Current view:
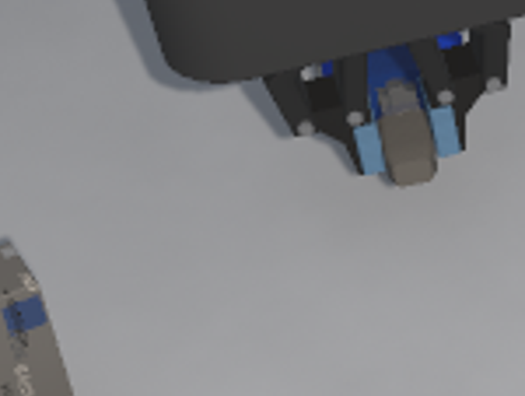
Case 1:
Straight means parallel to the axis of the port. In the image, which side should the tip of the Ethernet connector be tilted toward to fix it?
Left

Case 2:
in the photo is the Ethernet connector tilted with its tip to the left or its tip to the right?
right

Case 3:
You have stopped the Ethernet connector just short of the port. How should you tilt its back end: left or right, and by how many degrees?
Right, 3°

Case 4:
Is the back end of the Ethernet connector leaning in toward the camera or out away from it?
toward

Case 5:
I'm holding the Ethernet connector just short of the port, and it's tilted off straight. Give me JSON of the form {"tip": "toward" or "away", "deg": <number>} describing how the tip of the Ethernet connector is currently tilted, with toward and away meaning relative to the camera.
{"tip": "away", "deg": 3}
